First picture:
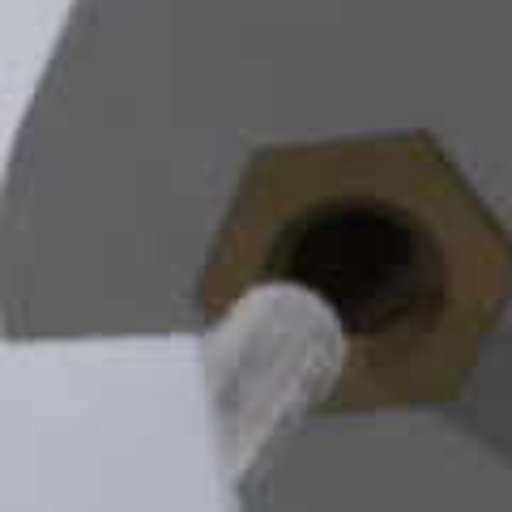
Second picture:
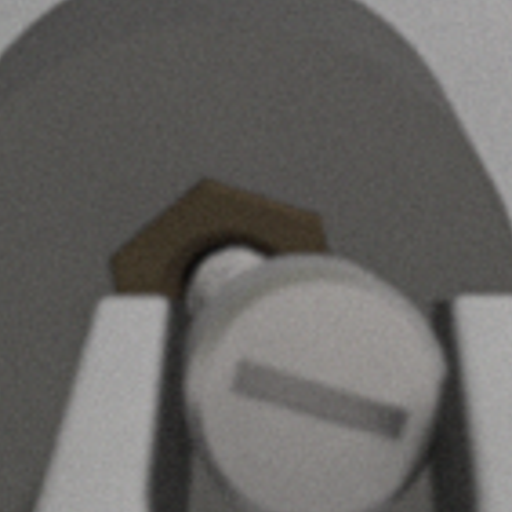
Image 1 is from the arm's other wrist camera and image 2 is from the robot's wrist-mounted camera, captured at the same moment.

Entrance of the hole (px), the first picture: (354, 285)
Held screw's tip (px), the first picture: (285, 342)
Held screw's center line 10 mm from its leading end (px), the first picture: (243, 390)
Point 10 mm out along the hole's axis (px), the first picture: (346, 341)
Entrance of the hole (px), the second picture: (228, 297)
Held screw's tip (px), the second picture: (236, 297)
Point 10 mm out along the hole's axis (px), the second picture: (230, 332)
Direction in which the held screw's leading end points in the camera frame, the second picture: [-0.16, -0.06, 0.99]
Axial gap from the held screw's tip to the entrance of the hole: 11.9 mm
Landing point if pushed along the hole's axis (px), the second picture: (232, 257)
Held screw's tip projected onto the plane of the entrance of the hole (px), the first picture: (297, 275)

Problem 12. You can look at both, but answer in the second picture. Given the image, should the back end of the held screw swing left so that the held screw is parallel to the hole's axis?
Yes

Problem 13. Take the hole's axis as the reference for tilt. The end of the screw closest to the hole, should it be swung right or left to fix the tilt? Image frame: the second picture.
It should be swung right.

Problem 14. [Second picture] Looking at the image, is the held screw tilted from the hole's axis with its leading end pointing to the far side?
Yes

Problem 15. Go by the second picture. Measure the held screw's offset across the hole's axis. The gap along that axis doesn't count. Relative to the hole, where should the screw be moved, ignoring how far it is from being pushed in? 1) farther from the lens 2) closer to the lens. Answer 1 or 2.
1

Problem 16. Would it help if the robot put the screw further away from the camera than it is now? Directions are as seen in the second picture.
Yes

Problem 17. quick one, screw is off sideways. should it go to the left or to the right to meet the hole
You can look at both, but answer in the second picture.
to the left

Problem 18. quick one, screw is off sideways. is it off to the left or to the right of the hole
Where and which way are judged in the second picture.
to the right

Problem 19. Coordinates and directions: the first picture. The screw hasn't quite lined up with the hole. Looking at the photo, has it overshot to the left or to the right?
It has overshot to the left.

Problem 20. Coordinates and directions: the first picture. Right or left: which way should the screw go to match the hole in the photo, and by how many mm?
Right, 4.6 mm

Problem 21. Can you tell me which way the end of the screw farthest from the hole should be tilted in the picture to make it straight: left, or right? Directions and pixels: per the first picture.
Right

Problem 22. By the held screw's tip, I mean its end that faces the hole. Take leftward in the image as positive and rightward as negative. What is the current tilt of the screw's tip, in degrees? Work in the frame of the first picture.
-14°
